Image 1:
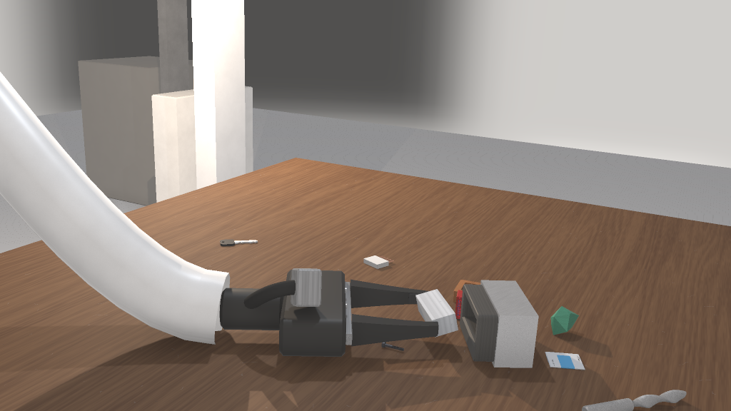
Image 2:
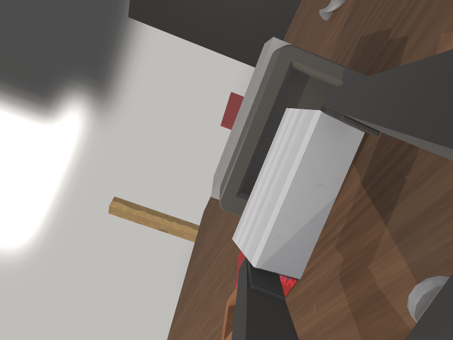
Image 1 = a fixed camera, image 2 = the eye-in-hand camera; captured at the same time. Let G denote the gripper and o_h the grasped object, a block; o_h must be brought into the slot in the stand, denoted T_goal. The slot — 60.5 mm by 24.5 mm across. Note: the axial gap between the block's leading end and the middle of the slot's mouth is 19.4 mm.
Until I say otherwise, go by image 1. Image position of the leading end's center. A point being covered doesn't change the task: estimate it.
[447, 308]
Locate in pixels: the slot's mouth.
[468, 318]
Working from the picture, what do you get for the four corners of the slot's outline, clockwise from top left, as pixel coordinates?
[464, 294], [476, 320], [473, 344], [462, 316]
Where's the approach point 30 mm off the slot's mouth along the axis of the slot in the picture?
[438, 317]
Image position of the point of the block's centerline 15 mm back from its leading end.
[433, 313]
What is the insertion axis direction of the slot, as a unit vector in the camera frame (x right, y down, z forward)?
[1.00, 0.03, 0.05]
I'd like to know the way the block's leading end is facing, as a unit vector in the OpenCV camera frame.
[0.96, -0.26, 0.14]
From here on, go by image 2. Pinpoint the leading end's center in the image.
[278, 182]
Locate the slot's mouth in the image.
[291, 143]
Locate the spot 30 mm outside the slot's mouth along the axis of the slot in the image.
[307, 160]
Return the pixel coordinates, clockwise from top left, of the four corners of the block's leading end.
[286, 107], [325, 126], [271, 250], [231, 238]
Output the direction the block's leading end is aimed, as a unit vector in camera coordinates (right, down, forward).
[-0.29, -0.20, 0.93]
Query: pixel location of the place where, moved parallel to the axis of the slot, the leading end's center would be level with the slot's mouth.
[272, 168]
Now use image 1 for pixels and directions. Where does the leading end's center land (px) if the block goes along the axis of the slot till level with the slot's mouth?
[466, 309]
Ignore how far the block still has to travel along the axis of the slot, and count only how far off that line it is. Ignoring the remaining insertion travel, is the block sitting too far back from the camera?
Yes.
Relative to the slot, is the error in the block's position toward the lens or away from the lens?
Away from the lens
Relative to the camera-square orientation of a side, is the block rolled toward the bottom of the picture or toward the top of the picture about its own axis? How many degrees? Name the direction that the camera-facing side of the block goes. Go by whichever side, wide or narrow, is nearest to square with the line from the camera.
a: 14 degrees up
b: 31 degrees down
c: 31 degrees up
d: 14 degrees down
b
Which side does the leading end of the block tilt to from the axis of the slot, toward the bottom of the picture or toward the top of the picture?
up
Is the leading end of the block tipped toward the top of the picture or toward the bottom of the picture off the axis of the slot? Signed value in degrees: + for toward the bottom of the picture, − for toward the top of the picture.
-17
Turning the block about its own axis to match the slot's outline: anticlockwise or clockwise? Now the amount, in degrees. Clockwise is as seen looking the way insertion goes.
3 degrees anticlockwise
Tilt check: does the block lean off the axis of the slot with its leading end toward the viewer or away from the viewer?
away
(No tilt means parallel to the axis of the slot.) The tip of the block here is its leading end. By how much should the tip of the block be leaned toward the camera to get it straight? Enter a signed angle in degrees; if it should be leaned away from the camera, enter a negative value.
2°
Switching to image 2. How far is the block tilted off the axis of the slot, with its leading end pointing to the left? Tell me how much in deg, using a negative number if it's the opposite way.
17
